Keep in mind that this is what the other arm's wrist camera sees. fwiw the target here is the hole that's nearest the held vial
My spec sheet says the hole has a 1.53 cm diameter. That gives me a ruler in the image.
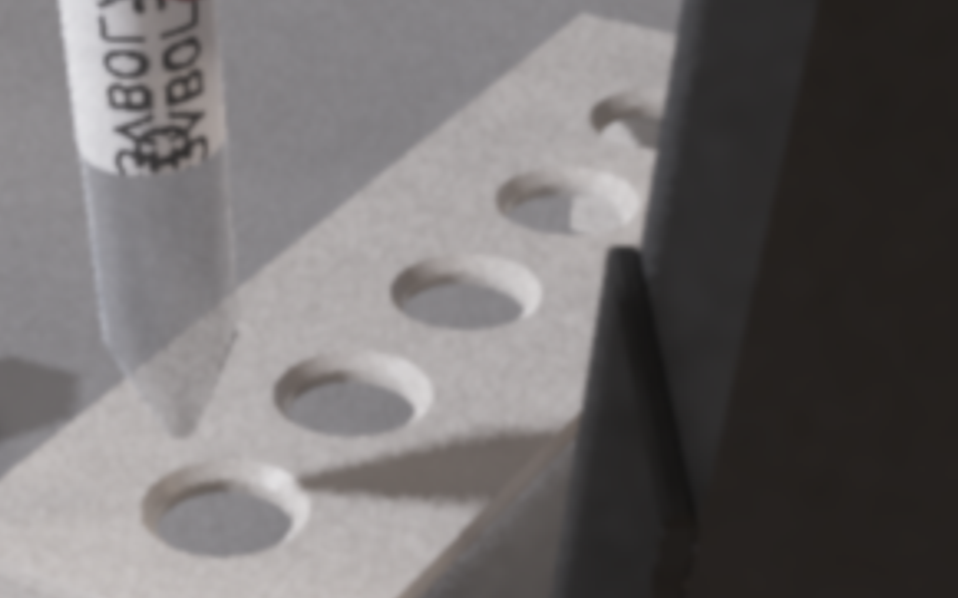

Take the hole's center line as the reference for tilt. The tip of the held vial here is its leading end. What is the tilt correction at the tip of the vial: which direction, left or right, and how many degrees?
Left, 2°
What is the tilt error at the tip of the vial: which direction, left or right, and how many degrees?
Right, 2°
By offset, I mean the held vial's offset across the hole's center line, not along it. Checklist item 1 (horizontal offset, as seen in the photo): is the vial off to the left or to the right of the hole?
Left
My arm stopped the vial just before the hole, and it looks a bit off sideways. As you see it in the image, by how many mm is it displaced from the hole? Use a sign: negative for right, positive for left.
+4.2 mm
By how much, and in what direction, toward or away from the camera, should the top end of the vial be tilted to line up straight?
4° away from the camera
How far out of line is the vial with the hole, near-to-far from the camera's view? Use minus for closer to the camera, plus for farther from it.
+2.5 mm
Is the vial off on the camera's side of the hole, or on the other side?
the other side
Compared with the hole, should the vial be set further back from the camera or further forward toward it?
Further forward
